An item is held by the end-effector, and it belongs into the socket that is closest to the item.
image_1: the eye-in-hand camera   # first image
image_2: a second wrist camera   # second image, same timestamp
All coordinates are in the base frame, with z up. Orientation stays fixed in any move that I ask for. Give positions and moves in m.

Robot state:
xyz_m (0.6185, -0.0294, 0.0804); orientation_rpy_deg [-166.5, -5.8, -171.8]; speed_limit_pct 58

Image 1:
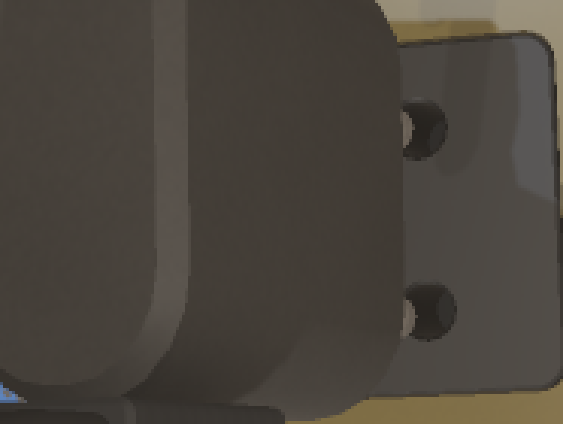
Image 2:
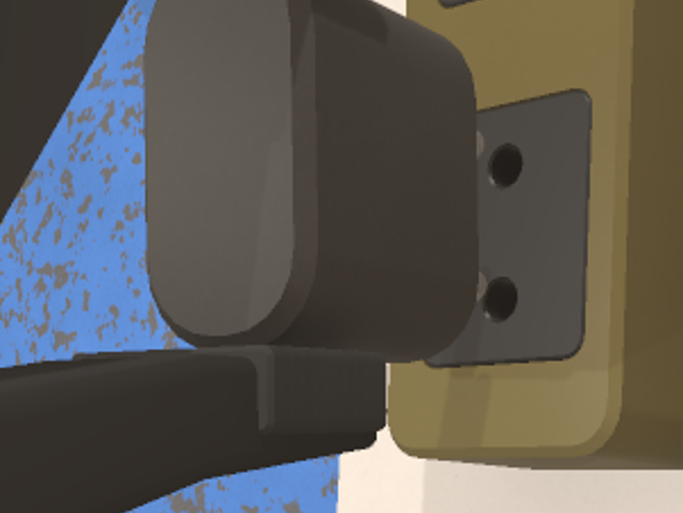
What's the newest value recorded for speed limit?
58%
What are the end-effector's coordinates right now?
(0.6185, -0.0294, 0.0804)
